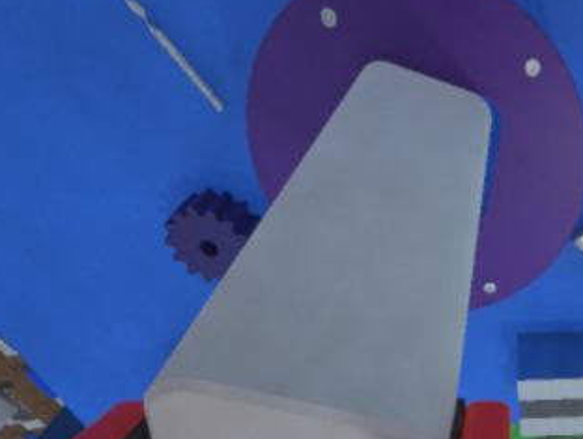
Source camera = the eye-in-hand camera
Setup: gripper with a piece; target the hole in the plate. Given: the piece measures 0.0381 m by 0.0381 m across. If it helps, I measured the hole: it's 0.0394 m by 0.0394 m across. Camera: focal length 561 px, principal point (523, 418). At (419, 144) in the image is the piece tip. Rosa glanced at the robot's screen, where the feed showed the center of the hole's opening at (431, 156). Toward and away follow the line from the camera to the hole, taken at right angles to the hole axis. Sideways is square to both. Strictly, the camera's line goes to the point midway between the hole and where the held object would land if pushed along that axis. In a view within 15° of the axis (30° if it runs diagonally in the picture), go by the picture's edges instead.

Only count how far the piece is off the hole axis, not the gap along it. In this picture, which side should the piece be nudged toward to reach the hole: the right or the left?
It should be nudged toward the right.
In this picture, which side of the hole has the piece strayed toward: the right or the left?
It has strayed toward the left.
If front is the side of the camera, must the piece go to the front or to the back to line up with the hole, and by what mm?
To the back, 2.2 mm.
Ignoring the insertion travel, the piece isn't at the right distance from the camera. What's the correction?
Move it farther from the camera.
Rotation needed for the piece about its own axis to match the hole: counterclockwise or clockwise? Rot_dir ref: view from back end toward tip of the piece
counterclockwise
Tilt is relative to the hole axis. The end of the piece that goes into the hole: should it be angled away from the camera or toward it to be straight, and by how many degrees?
Away from the camera, 2°
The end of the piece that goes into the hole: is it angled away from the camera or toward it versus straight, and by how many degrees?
Toward the camera, 2°
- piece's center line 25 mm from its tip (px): (407, 180)
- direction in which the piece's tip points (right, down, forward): [0.01, -0.73, 0.69]
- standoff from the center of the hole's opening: 1.0 mm
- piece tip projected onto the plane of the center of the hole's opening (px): (419, 143)
